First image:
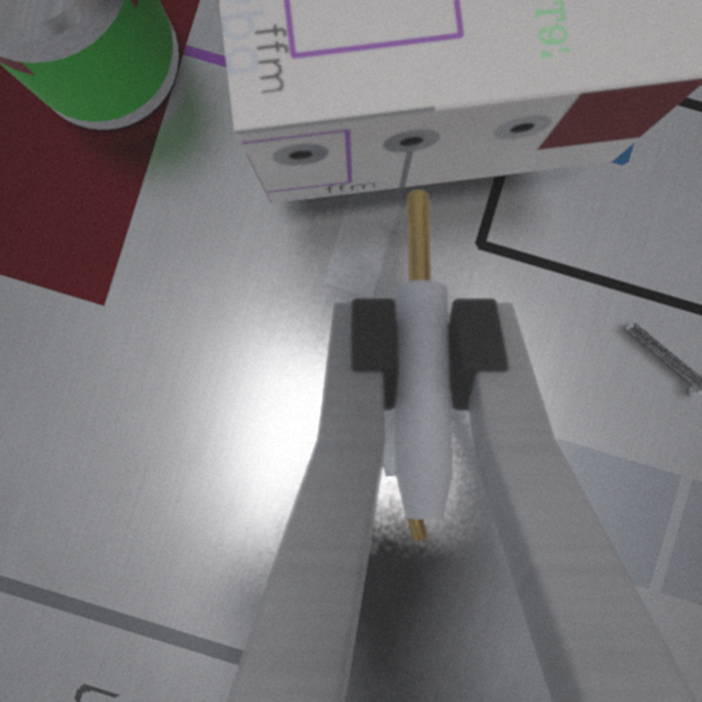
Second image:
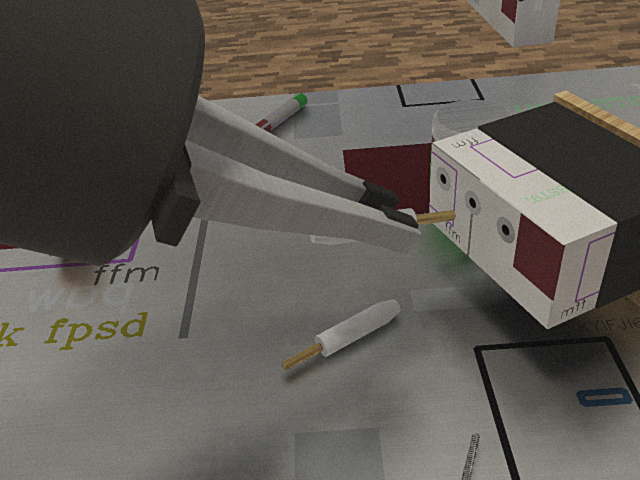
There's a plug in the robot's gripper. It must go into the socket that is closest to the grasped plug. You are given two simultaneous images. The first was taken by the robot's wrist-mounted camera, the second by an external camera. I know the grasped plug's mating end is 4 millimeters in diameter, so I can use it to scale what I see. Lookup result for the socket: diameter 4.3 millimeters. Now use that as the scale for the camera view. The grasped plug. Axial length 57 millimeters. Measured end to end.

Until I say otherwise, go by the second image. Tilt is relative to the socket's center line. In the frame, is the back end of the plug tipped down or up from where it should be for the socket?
up
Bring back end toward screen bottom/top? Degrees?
Toward screen bottom, 11°
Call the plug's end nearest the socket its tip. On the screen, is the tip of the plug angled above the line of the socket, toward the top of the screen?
No
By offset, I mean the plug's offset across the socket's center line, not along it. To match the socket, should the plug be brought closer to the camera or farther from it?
Closer
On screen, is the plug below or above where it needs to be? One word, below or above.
below
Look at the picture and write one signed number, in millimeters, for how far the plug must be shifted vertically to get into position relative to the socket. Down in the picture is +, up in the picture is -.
-1.9 mm
